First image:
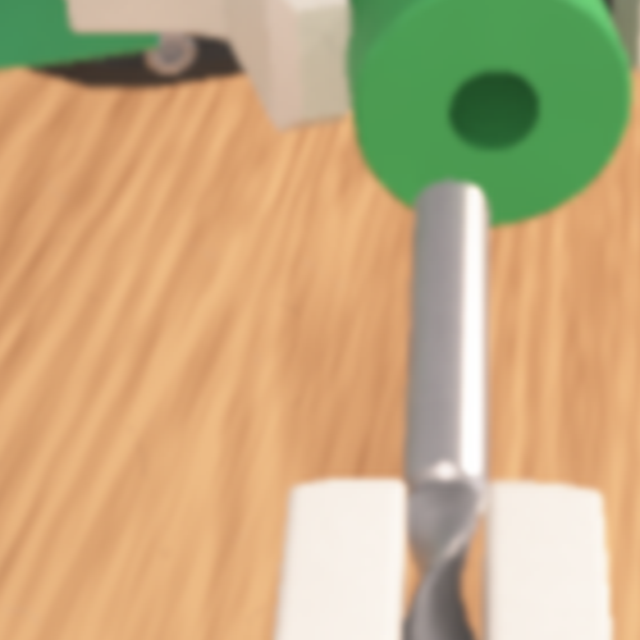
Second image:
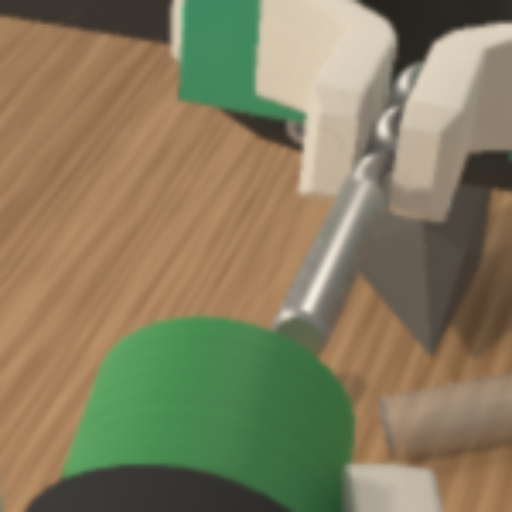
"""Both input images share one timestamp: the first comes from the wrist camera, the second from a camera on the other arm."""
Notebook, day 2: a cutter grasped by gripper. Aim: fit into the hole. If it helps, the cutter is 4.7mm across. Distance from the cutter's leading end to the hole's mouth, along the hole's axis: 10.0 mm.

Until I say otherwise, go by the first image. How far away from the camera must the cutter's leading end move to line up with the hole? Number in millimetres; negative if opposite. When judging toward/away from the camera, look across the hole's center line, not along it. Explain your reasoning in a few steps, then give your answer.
The first image: leading end at (450, 205), hole at (494, 111)
The second image: leading end at (298, 337), hole at (223, 411)
Let g be the gap along the axis, d the offset away from the first image's camera, and s the offset to the right in the first image
s ≈ -4.3 mm
In the first image it looks 5.0 mm out along the axis: 0.5 g + 0.87 d + 0.03 s = 5.0
In the second image it looks 7.1 mm out along the axis: 0.74 g - 0.67 d + 0.06 s = 7.1
Solving: g = 10.1 mm, d = 0.1 mm
Final answer: -0.1
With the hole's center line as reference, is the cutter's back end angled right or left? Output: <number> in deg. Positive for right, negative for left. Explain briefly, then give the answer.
Leading end at (450, 205)
30 mm back along its center line: (443, 588)
If it were straight, that would be at (521, 524)
The difference has a component of 94.2 px left
At about 20.01 px/mm, that's 94.2 / 20.01 = 4.7 mm
Its back end leans asin(4.7 / 30) = 9° that way, so its leading end points right
Final answer: -9
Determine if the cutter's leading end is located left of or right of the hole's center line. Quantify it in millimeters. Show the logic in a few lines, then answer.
Leading end at (450, 205), hole at (494, 111)
Gap along the axis ≈ 10.0 mm
Pushed straight in, it lands at (433, 128)
Its miss has a component of 63.2 px left
Scale that way ≈ 14.62 px/mm
Offset = 63.2 / 14.62 = 4.3 mm
Final answer: Left, 4.3 mm
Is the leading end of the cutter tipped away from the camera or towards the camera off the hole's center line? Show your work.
Leading end at (450, 205)
30 mm back along its center line: (443, 588)
If it were straight, that would be at (521, 524)
The difference has a component of 50.7 px away from the camera
At about 14.61 px/mm, that's 50.7 / 14.61 = 3.5 mm
Its back end leans asin(3.5 / 30) = 7° that way, so its leading end points towards the camera
Final answer: Towards
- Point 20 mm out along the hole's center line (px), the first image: (541, 274)
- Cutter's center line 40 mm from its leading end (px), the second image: (394, 131)
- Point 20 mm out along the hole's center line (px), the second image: (266, 241)
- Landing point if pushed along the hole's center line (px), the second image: (279, 430)
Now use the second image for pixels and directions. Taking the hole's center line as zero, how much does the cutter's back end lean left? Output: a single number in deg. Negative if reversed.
-8
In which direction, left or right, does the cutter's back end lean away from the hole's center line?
Right
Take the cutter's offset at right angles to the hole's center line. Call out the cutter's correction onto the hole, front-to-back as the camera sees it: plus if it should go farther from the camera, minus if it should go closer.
-0.6 mm
